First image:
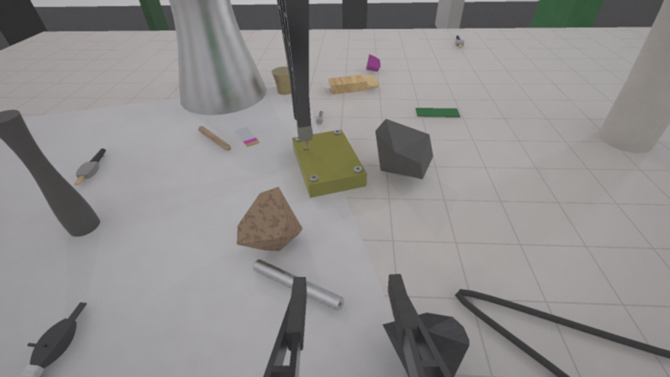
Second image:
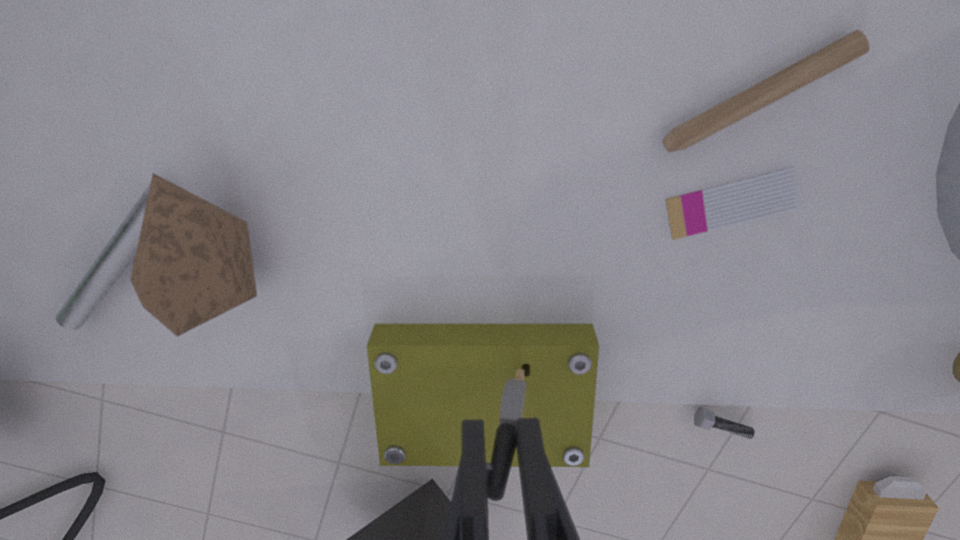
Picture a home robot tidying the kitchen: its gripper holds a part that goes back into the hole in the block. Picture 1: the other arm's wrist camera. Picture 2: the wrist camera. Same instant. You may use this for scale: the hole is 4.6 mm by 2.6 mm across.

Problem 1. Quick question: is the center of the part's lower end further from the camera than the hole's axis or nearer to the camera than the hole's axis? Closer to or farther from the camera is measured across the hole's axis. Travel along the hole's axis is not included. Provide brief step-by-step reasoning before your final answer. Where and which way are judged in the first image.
The first image: tip at (307, 148), hole at (306, 148)
The second image: tip at (520, 375), hole at (525, 370)
Let g be the gap along the axis, d the offset away from the first image's camera, and s the offset to the right in the first image
s ≈ 0.6 mm
In the first image it looks 0.7 mm out along the axis: 0.83 g + 0.56 d = 0.7
In the second image it looks -1.8 mm across the axis (right is positive): 0.97 d - 0.24 s = -1.8
Solving: g = 2.0 mm, d = -1.7 mm
Answer: nearer
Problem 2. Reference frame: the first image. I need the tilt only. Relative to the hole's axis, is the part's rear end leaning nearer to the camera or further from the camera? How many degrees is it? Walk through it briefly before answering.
Tip at (307, 148)
20 mm back along its center line: (304, 129)
If it were straight, that would be at (305, 127)
The difference has a component of 2.1 px nearer to the camera
At about 0.65 px/mm, that's 2.1 / 0.65 = 3.2 mm
Its rear end leans asin(3.2 / 20) = 9° that way, so its tip points further from the camera
Answer: 9° nearer
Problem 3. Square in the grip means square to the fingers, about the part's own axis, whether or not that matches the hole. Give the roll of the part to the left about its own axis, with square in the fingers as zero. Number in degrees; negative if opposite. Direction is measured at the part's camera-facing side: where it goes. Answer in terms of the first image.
4
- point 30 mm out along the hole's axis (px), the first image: (303, 117)
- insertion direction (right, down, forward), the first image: [0.02, 0.75, 0.66]
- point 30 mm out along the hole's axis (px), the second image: (531, 439)
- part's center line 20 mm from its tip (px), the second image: (511, 415)
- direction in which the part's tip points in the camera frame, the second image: [0.18, -0.37, 0.91]
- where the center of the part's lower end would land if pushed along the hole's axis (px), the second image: (519, 371)
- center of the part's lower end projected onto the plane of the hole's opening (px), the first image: (307, 150)
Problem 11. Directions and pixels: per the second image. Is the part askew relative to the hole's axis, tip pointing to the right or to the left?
right
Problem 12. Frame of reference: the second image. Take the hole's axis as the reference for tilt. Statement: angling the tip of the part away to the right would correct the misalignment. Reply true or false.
false
